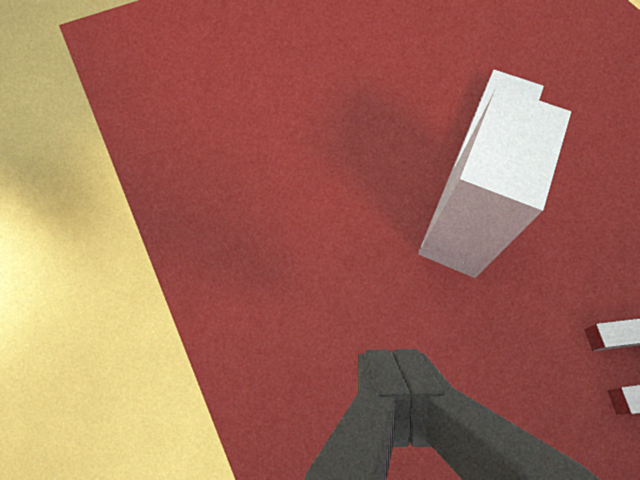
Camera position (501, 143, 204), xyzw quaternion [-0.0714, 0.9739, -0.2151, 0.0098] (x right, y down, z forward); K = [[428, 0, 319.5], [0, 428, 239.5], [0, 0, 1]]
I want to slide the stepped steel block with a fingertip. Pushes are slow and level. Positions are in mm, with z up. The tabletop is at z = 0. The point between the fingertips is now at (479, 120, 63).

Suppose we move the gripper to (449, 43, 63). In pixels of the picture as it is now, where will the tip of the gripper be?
(485, 180)

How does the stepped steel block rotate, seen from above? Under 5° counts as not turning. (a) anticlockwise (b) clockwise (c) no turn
c
